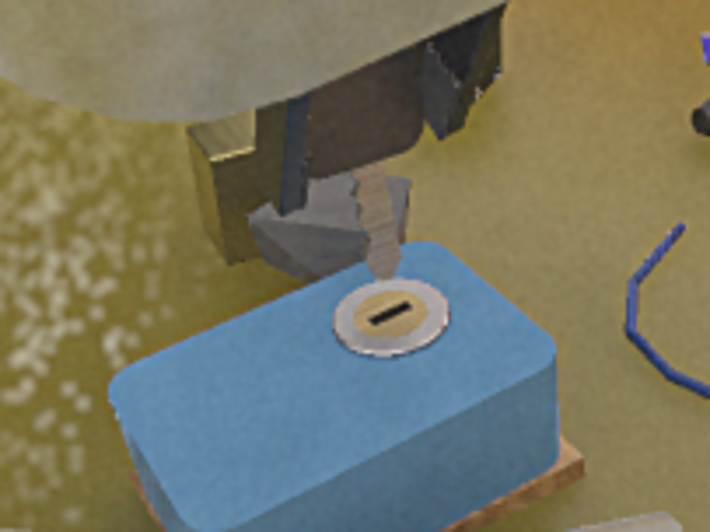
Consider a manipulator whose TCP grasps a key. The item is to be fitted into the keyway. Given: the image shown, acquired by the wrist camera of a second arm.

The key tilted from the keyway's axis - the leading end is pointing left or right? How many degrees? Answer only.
Right, 2°

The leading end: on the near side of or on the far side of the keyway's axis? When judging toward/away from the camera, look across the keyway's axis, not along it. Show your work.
Leading end at [383, 279], keyway at [390, 313]
Gap along the axis ≈ 4.6 mm
Pushed straight in, it lands at [387, 299]
Its miss has a component of 14.8 px to the far side
Scale that way ≈ 3.41 px/mm
Offset = 14.8 / 3.41 = 4.3 mm
So: Far side

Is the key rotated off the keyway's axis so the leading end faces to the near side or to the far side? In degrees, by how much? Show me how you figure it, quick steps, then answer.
Leading end at [383, 279]
30 mm back along its center line: [351, 117]
If it were straight, that would be at [360, 133]
The difference has a component of 23.1 px to the far side
At about 2.92 px/mm, that's 23.1 / 2.92 = 7.9 mm
Its back end leans asin(7.9 / 30) = 15° that way, so its leading end points to the near side
So: Near side, 15°
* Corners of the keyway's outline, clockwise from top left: [366, 319], [405, 301], [413, 308], [374, 326]
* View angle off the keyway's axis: 52°
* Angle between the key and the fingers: 49°
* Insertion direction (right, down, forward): [0.12, 0.78, 0.61]
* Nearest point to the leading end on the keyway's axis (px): [386, 293]
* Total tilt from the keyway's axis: 15°
